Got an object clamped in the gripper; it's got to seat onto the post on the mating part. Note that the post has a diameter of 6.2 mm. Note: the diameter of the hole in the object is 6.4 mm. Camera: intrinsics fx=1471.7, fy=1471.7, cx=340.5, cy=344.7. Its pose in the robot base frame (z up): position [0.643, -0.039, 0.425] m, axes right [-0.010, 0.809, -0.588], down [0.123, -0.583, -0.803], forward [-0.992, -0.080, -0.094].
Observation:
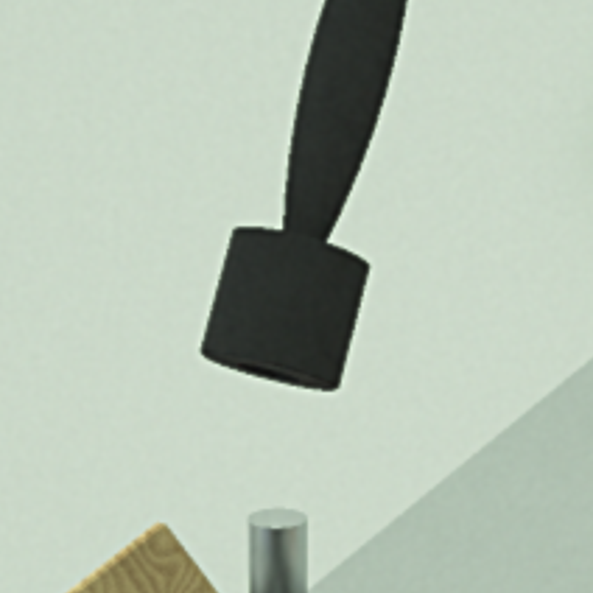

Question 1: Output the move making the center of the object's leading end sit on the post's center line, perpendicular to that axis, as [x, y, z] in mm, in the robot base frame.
[2.4, 0.6, -0.7]
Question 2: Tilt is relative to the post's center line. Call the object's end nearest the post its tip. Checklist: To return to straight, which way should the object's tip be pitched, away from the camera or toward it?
The tip should be pitched 20.2° away from the camera.
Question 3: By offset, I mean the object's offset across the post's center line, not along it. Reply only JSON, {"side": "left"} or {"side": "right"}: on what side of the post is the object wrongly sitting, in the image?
{"side": "left"}
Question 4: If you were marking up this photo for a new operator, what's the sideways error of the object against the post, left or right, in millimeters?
Left, 1 mm
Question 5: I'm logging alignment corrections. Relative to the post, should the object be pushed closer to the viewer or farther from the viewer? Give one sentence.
It should be pushed closer to the viewer.
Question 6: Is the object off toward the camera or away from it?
away
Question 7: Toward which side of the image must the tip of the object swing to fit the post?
Right
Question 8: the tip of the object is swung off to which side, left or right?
left
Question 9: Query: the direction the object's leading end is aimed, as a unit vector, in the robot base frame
[0.26, -0.75, -0.61]
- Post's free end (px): [277, 517]
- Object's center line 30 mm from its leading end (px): [341, 95]
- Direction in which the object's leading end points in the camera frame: [-0.25, 0.96, -0.14]
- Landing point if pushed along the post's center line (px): [270, 510]
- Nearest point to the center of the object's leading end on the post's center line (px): [275, 378]
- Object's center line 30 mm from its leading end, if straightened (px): [265, 71]
